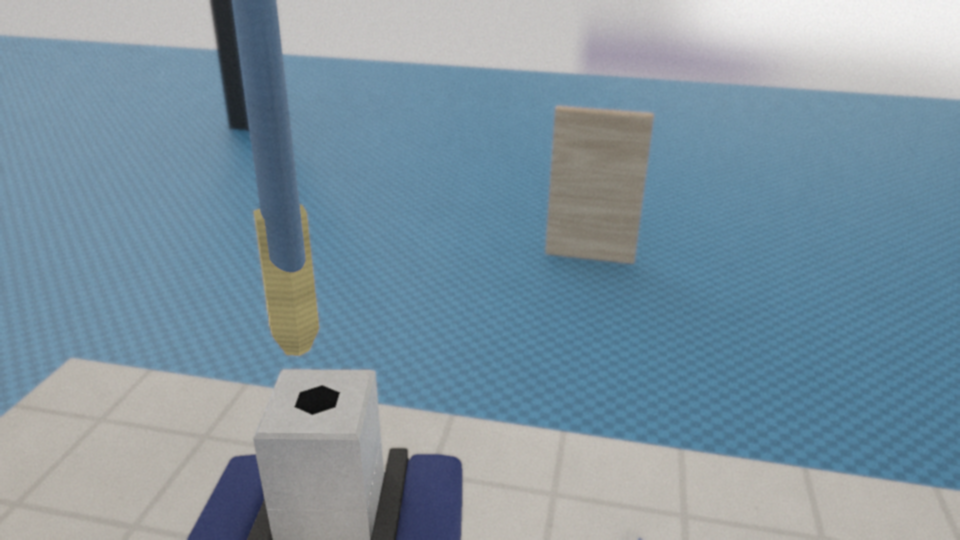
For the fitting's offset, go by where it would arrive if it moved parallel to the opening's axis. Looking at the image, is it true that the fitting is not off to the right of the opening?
Yes
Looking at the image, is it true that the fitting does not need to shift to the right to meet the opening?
No
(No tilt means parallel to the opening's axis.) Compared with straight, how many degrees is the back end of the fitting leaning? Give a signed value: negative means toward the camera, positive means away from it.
+5°
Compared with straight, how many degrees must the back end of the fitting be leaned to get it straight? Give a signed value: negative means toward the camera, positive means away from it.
-5°
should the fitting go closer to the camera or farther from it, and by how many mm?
farther from the camera, 9.6 mm
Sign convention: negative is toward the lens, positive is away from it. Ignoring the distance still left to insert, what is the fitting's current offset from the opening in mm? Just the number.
-9.6
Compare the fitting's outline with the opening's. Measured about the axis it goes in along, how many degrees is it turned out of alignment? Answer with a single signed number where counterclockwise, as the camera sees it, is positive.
+23 degrees
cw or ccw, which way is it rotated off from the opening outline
ccw
